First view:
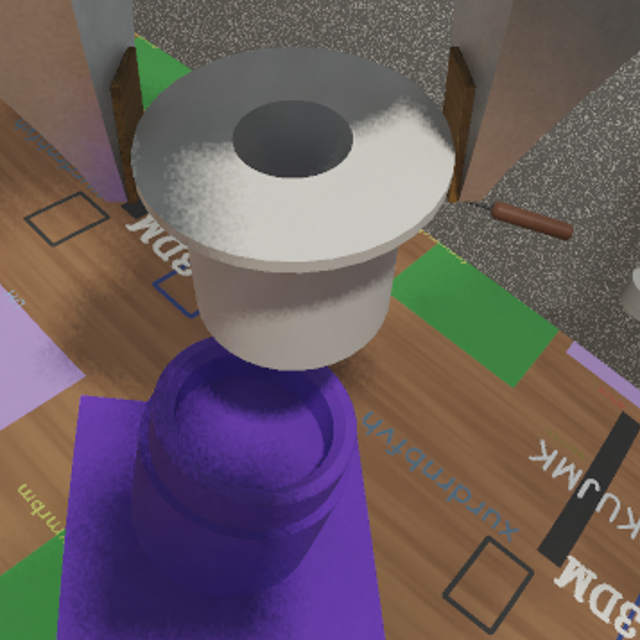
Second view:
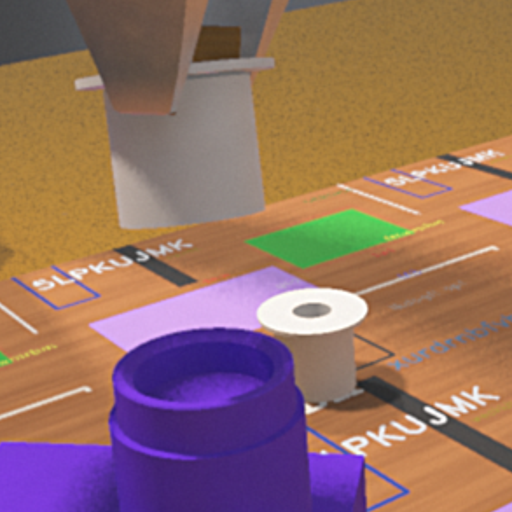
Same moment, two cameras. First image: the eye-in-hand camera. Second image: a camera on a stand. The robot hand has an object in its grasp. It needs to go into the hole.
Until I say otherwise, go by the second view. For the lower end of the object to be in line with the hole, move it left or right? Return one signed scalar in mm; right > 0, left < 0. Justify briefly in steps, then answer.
Lower end at (193, 217), hole at (202, 364)
Gap along the axis ≈ 35.8 mm
Pushed straight in, it lands at (206, 363)
Its miss has a component of 4.1 px right
Scale that way ≈ 4.34 px/mm
Offset = 4.1 / 4.34 = 0.9 mm
So: -0.9
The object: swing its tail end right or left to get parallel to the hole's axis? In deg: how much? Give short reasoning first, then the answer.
Lower end at (193, 217)
20 mm back along its center line: (181, 127)
If it were straight, that would be at (184, 130)
The difference has a component of 2.5 px left
At about 4.61 px/mm, that's 2.5 / 4.61 = 0.5 mm
Its tail end leans asin(0.5 / 20) = 1° that way, so its lower end points right
So: right, 1°
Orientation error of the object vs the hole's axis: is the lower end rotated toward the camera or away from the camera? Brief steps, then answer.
If it were straight, the object would be seen about 71° from end-on
It's seen about 85° from end-on
Its tail end leans 85 - 71 = 14° away from the camera, so its lower end points toward the camera
So: toward
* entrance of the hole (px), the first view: (257, 412)
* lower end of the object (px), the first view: (293, 287)
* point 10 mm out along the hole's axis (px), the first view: (266, 383)
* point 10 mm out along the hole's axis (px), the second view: (198, 324)
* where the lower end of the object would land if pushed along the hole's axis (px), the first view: (253, 408)
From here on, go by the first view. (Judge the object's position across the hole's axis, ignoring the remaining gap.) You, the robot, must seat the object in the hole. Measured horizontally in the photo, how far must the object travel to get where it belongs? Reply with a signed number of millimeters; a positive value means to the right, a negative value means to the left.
+0.8 mm
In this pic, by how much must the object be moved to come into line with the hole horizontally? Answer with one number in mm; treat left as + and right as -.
-0.8 mm
